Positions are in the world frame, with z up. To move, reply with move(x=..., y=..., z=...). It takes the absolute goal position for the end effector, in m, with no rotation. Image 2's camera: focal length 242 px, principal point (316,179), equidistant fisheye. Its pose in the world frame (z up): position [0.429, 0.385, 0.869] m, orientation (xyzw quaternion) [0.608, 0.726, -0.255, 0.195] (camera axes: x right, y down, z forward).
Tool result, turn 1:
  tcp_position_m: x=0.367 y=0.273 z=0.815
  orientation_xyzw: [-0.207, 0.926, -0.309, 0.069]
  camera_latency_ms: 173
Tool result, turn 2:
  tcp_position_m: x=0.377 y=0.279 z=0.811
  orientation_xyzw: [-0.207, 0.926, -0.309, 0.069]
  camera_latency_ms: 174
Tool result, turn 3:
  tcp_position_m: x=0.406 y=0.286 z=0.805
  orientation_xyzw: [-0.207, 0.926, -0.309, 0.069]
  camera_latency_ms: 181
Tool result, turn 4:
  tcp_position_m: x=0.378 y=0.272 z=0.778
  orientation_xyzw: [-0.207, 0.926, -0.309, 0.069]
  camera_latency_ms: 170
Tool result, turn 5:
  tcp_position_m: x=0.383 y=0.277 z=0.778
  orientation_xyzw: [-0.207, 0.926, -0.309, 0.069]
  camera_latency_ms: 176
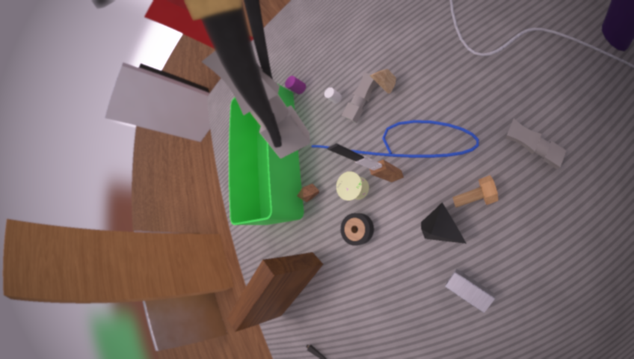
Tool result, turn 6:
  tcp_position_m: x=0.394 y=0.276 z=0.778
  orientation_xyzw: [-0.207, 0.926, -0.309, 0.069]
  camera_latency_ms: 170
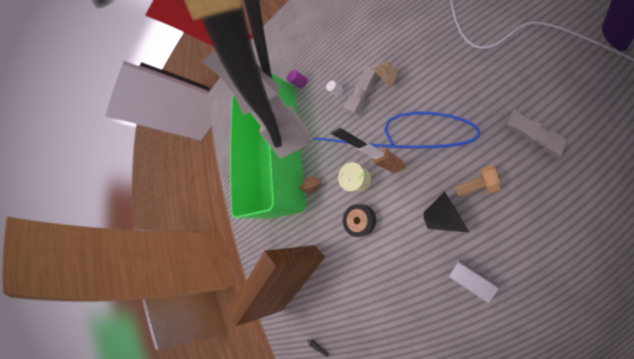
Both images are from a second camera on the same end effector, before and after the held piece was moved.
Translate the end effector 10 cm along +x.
move(x=0.494, y=0.276, z=0.778)
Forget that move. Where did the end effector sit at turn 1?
x=0.367 y=0.273 z=0.815
